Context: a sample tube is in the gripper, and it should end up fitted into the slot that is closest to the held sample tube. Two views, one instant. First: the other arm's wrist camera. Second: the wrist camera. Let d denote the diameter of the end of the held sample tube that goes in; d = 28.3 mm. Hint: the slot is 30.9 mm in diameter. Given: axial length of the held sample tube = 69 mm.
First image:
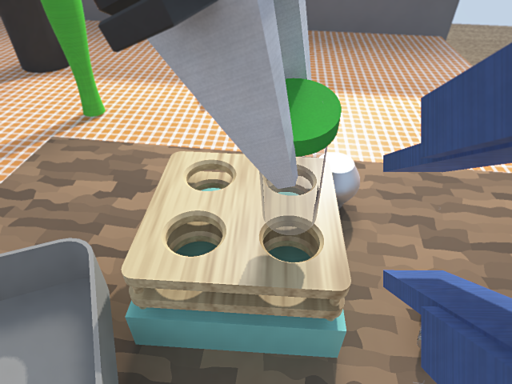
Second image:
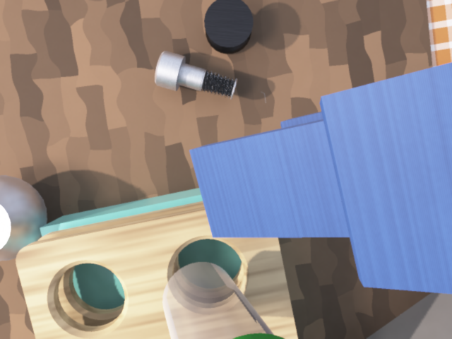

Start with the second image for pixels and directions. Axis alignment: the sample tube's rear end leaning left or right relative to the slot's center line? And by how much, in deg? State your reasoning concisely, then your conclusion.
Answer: Tip at (198, 296)
30 mm back along its center line: (217, 335)
If it were straight, that would be at (192, 336)
The difference has a component of 24.5 px right
At about 3.18 px/mm, that's 24.5 / 3.18 = 7.7 mm
Its rear end leans asin(7.7 / 30) = 15° that way, so its tip points left
Answer: right, 15°
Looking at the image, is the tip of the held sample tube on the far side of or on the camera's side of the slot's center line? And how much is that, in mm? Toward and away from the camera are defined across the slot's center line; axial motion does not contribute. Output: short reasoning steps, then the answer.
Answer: The second image: tip at (198, 296), slot at (208, 275)
The first image: tip at (289, 212), slot at (291, 237)
Let g be the gap along the axis, d the offset away from the second image's camera, and s the offset to the right in the second image
s ≈ -2.6 mm
In the second image it looks 8.2 mm out along the axis: 0.35 g + 0.94 d + 0.02 s = 8.2
In the first image it looks 12.8 mm out along the axis: 0.69 g + 0.17 d - 0.7 s = 12.8
Solving: g = 15.1 mm, d = 3.1 mm
Answer: far side, 3.1 mm
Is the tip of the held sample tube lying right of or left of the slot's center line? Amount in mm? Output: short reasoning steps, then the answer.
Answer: Tip at (198, 296), slot at (208, 275)
Gap along the axis ≈ 15.1 mm
Pushed straight in, it lands at (201, 281)
Its miss has a component of 6.1 px left
Scale that way ≈ 2.35 px/mm
Offset = 6.1 / 2.35 = 2.6 mm
Answer: left, 2.6 mm
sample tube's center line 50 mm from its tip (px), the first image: (292, 144)
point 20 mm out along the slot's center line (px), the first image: (294, 210)
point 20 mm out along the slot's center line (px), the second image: (205, 294)
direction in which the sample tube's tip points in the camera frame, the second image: [-0.26, -0.10, 0.96]
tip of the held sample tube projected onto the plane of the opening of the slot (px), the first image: (287, 232)
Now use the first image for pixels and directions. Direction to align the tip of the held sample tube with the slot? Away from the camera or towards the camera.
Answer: towards
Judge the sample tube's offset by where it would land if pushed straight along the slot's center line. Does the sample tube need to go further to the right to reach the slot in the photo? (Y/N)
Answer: Y
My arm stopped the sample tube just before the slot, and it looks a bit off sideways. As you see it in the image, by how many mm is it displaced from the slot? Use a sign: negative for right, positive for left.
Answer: +2.5 mm
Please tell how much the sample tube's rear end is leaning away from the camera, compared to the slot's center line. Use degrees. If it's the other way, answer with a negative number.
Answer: -15
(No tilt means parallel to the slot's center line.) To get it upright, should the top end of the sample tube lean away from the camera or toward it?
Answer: away
